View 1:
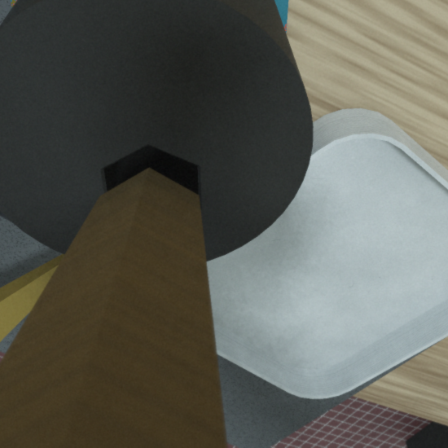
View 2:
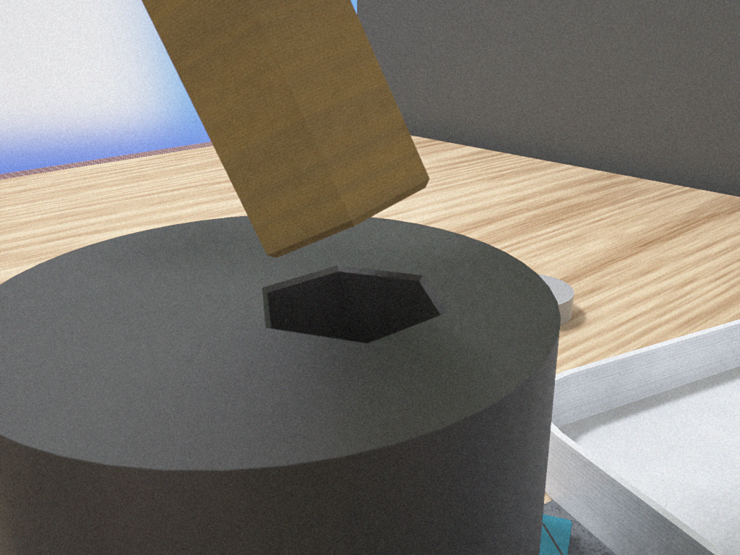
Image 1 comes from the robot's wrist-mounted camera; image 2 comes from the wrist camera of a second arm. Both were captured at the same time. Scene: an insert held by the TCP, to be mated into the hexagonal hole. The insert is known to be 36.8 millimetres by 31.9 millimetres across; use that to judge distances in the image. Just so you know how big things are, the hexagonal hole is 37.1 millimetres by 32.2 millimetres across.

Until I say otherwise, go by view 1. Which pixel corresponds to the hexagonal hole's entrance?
(152, 190)
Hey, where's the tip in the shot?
(150, 222)
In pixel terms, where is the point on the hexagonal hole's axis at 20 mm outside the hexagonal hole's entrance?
(149, 230)
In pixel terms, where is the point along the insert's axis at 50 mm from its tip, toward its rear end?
(137, 282)
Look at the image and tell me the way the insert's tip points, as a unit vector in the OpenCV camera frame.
[-0.01, -0.14, 0.99]
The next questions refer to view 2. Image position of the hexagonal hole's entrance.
(350, 299)
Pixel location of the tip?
(348, 219)
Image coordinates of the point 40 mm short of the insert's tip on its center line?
(254, 19)
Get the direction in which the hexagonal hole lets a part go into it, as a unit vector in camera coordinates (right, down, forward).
[0.01, 0.93, 0.37]
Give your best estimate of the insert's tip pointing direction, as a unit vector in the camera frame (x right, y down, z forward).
[0.42, 0.89, 0.16]
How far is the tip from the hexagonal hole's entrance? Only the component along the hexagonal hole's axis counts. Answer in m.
0.016 m
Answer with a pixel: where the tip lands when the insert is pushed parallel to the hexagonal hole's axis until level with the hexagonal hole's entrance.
(350, 299)
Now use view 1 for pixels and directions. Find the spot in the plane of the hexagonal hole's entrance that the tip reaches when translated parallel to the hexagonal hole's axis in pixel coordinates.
(152, 189)
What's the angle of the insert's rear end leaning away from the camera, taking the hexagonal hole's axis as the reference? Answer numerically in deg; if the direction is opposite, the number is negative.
-26
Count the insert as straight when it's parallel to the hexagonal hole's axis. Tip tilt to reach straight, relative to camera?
26° toward the camera.
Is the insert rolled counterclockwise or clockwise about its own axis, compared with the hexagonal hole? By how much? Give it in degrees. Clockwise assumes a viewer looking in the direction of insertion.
Clockwise, 2 deg
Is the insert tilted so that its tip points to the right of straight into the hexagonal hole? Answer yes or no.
yes
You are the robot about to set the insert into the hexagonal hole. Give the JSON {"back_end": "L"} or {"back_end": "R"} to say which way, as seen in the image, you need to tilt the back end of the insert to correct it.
{"back_end": "R"}
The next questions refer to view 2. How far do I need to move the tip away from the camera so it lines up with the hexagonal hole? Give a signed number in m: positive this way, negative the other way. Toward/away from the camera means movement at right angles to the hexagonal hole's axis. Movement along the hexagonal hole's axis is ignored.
0.000
